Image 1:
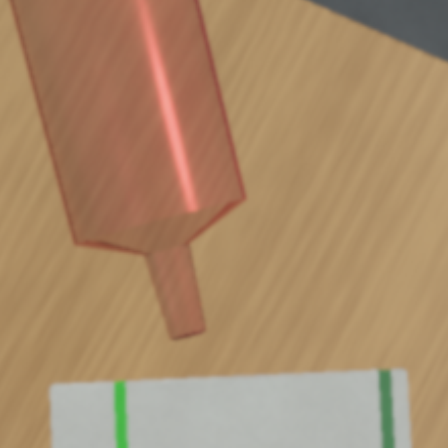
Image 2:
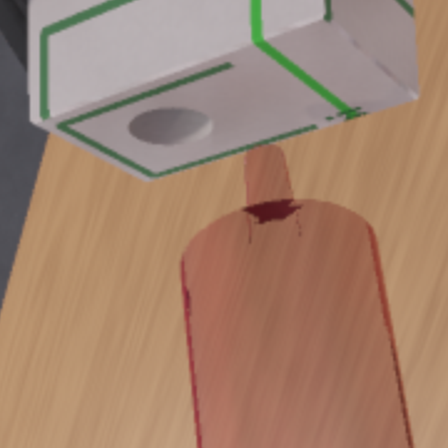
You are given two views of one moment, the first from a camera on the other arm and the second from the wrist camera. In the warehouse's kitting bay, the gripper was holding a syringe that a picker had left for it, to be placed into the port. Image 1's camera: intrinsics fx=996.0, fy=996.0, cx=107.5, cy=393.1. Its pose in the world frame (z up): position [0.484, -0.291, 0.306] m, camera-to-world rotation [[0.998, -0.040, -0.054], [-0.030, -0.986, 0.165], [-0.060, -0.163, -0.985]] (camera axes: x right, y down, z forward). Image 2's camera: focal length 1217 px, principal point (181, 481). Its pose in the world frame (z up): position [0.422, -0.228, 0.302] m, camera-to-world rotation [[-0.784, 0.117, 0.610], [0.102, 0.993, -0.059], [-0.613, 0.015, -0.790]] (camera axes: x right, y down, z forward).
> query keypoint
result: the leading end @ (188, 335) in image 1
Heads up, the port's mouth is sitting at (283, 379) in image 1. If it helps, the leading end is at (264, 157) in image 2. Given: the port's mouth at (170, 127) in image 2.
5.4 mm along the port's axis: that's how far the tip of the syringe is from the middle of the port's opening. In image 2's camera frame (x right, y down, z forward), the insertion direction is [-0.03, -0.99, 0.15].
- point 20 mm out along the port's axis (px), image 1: (275, 194)
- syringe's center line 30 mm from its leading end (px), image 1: (119, 64)
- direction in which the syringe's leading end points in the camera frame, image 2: [-0.08, -0.91, 0.41]
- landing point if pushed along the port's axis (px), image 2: (262, 107)
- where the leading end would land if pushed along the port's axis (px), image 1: (190, 384)
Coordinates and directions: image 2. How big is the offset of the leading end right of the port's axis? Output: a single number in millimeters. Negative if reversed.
9.6
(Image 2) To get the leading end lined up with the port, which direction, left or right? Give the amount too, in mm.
left, 9.6 mm
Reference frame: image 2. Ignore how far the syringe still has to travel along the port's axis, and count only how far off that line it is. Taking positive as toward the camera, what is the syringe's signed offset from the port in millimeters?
+3.6 mm
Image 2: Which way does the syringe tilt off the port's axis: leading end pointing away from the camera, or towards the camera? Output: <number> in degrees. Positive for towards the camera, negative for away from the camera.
-15
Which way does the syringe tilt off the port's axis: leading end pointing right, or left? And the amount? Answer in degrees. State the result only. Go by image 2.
left, 4°
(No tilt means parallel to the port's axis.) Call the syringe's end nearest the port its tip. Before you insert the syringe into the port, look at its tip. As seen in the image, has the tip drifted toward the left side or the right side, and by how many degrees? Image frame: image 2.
The left side, 4 degrees
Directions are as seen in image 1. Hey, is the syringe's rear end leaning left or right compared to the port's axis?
left
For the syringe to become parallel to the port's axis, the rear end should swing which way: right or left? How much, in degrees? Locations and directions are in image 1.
right, 11°
